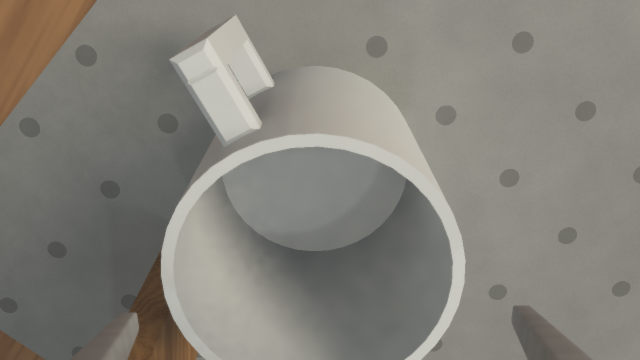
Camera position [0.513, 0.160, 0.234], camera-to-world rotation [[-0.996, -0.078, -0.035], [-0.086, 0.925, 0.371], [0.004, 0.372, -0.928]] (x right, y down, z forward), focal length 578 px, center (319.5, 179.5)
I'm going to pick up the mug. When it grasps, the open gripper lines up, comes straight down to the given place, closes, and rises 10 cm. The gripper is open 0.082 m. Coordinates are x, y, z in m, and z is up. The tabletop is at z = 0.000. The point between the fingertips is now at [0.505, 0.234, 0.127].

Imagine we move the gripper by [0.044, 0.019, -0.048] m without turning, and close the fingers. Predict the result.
It's held firmly, and lifts cleanly.

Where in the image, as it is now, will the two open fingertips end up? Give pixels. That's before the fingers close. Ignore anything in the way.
[39, 268] and [308, 263]

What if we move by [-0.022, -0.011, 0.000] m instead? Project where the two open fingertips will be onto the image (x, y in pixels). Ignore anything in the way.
[241, 283] and [625, 276]

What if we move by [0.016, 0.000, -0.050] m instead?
[133, 217] and [408, 212]

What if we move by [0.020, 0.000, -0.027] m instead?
[89, 254] and [403, 248]

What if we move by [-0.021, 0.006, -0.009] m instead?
[236, 322] and [579, 315]

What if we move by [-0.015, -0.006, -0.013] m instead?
[218, 268] and [564, 262]
